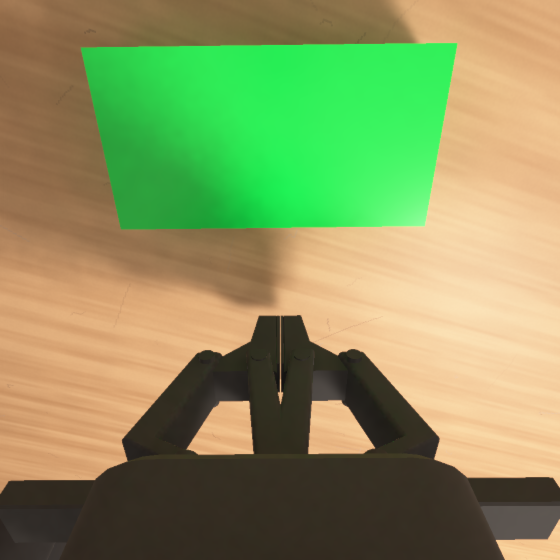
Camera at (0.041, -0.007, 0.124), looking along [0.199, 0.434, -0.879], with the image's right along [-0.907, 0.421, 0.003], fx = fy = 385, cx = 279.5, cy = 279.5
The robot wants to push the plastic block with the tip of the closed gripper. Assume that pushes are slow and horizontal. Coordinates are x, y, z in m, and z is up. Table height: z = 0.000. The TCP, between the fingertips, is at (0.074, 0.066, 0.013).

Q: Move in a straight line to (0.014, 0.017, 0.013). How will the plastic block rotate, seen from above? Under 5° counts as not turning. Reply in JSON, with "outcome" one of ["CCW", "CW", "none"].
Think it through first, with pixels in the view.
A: The push goes from (280, 329) to (408, 115).
In the view, it goes mostly up.
The center of mass is at (271, 138).
The push's line passes right of the center of mass.
Pushing up, right of the center of mass, turns it counterclockwise.
Answer: {"outcome": "CCW"}
